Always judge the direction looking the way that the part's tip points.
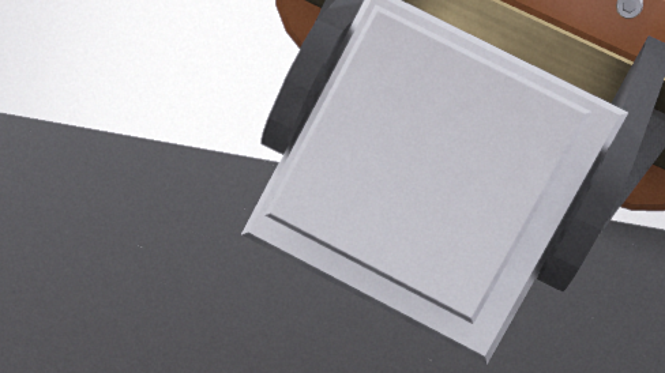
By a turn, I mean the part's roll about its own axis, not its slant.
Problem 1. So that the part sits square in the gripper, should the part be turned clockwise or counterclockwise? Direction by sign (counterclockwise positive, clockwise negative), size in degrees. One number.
-1
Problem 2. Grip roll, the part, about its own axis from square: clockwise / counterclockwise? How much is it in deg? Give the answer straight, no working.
counterclockwise, 1 degree
